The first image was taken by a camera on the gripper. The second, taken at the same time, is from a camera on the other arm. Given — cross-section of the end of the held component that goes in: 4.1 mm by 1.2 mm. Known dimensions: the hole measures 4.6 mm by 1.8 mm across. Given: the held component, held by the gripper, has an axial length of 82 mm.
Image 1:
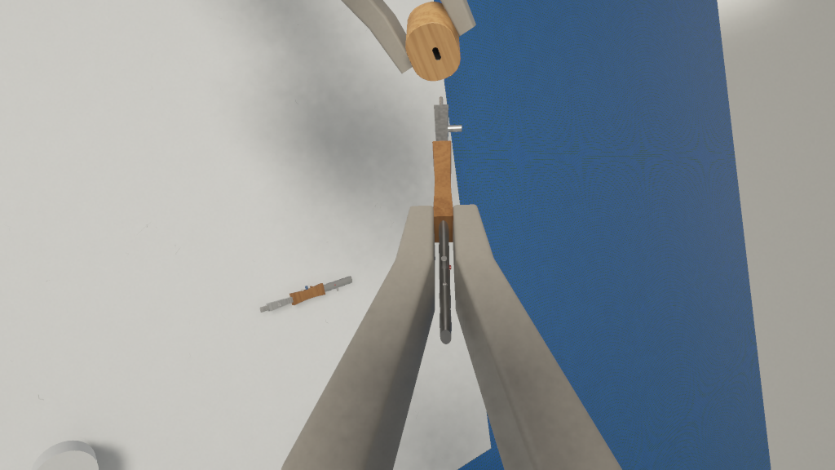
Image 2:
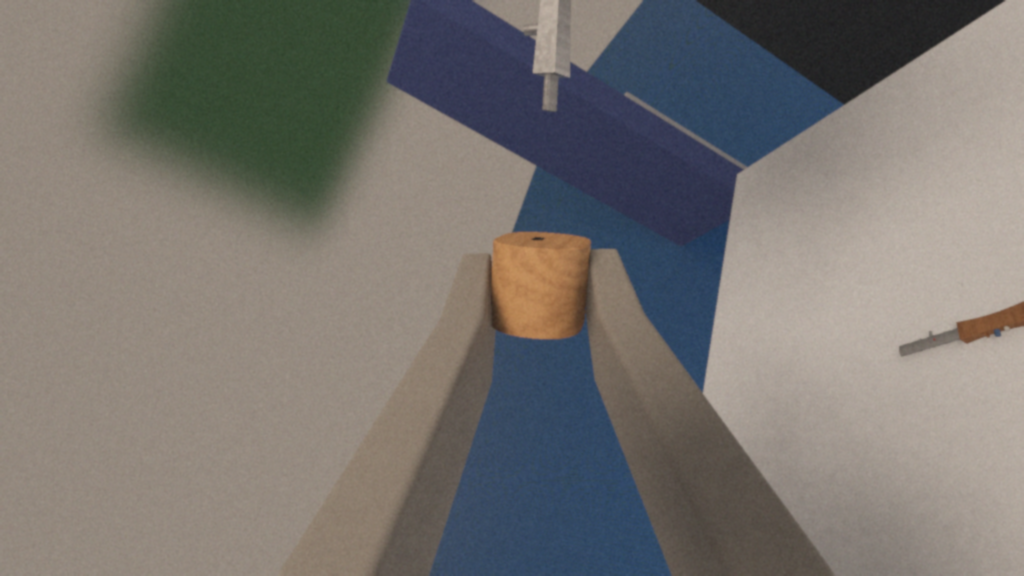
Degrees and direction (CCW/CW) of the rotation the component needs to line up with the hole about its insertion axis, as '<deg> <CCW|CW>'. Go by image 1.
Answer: 18 CCW

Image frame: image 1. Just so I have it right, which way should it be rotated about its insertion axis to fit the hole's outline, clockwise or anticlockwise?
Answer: Anticlockwise

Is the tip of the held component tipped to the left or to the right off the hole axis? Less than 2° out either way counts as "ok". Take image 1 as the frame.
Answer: ok

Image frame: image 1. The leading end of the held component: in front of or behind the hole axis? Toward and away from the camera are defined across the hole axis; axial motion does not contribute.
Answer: Behind

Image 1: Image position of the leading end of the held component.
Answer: [441, 101]

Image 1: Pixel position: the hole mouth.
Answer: [436, 53]

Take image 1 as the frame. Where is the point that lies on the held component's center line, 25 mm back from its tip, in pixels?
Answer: [442, 152]

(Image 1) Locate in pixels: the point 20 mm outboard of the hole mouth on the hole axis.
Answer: [437, 85]

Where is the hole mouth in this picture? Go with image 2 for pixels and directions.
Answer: [538, 238]

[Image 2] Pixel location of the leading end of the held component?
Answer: [549, 110]

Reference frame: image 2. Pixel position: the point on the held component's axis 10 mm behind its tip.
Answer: [552, 53]

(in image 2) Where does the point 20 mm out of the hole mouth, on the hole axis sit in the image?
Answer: [544, 129]

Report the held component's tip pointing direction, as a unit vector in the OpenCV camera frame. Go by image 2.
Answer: [-0.05, 0.97, 0.23]

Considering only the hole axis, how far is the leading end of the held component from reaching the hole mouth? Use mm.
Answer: 23.5 mm

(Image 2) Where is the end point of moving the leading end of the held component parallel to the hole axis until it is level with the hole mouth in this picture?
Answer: [542, 236]

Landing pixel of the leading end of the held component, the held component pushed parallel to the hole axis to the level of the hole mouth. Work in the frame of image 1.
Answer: [440, 63]
